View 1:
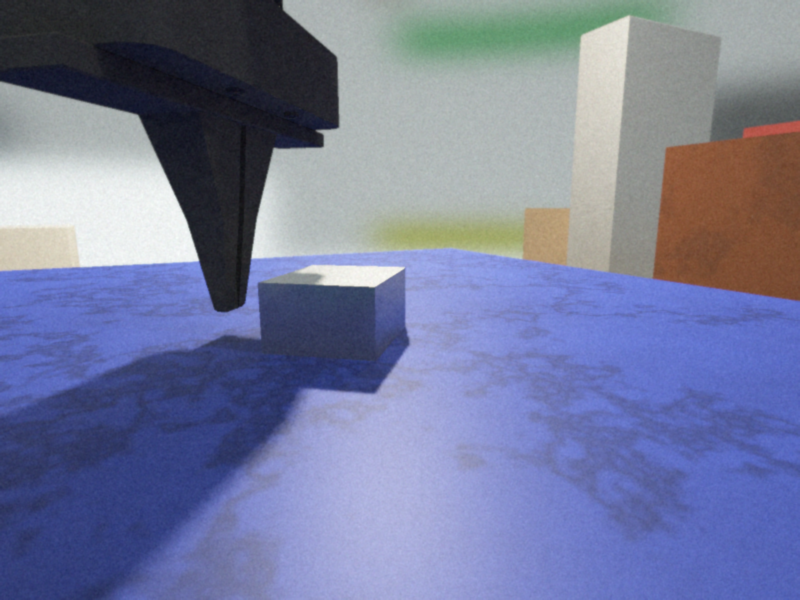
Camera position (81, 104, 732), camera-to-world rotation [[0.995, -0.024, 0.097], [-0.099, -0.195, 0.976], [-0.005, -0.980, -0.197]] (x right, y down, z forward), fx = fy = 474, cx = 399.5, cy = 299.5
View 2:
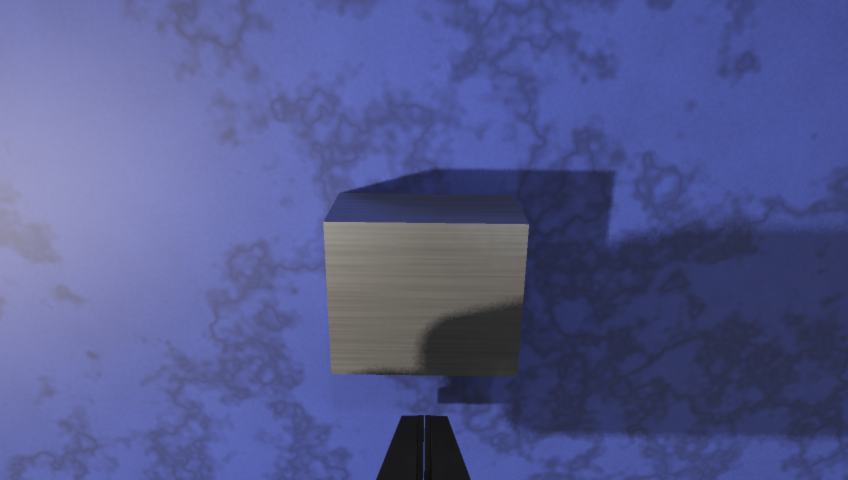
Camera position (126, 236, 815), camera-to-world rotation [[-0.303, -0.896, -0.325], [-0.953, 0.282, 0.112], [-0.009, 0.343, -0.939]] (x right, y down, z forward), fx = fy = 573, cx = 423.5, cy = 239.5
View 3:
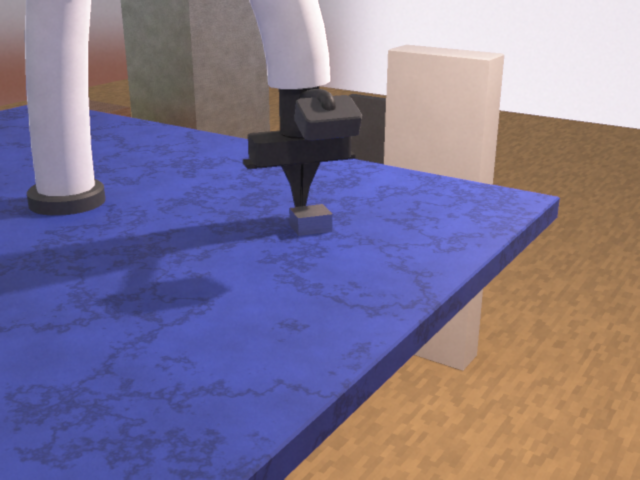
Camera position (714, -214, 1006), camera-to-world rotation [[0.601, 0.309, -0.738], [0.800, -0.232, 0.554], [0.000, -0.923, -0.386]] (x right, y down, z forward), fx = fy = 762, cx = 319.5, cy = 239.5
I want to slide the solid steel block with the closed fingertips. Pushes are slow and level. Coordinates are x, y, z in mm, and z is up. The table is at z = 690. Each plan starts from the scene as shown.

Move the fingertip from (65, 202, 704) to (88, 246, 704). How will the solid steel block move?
It slides, and turns counterclockwise by about 30° (seen from above).

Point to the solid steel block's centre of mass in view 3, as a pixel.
(310, 219)

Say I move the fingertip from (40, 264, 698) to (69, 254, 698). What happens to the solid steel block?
It slides along with almost no turn.

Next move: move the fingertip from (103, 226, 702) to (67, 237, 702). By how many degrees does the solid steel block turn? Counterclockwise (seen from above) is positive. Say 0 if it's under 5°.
-37

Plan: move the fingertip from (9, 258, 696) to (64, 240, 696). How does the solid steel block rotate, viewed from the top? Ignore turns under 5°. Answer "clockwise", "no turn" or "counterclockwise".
counterclockwise

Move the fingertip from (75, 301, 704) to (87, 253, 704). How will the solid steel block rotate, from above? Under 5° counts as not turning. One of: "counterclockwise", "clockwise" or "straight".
clockwise

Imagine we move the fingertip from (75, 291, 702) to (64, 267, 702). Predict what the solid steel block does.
It slides, and turns counterclockwise by about 25° (seen from above).

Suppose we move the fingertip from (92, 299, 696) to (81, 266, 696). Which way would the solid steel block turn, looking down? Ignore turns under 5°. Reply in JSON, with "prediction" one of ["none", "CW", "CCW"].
{"prediction": "none"}
